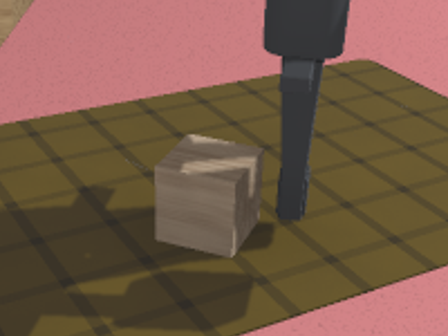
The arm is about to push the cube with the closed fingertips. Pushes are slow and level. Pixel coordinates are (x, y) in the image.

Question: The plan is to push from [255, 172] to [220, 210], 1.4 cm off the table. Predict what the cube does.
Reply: It slides, and turns clockwise by about 50° (seen from above).
